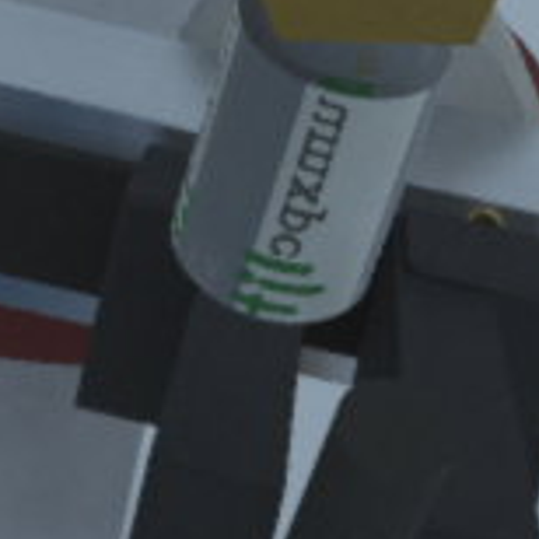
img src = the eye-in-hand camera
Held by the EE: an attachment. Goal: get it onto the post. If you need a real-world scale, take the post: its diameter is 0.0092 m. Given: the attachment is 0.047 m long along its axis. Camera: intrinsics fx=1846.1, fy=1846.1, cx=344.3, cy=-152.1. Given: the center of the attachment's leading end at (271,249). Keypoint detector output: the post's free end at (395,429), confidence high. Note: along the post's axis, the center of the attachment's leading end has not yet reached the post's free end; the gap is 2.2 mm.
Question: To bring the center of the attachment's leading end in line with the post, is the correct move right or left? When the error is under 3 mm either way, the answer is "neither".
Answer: Right

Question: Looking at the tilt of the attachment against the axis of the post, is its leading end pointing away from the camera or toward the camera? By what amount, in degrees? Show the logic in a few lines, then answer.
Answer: If it were straight, the attachment would be seen about 44° from end-on
It's seen about 48° from end-on
Its back end leans 48 - 44 = 4° away from the camera, so its leading end points toward the camera
Answer: Toward, 4°

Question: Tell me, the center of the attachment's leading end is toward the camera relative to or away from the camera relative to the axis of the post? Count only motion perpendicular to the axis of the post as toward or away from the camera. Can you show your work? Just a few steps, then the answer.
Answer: Leading end at (271,249), post at (395,429)
Gap along the axis ≈ 2.2 mm
Pushed straight on, it lands at (264,268)
Its miss has a component of 99.5 px away from the camera
Scale that way ≈ 10.19 px/mm
Offset = 99.5 / 10.19 = 9.8 mm
Answer: Away
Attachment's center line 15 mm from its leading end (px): (320,101)
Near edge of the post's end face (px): (379,478)
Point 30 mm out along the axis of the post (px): (520,141)
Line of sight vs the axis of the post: 40°
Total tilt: 5°
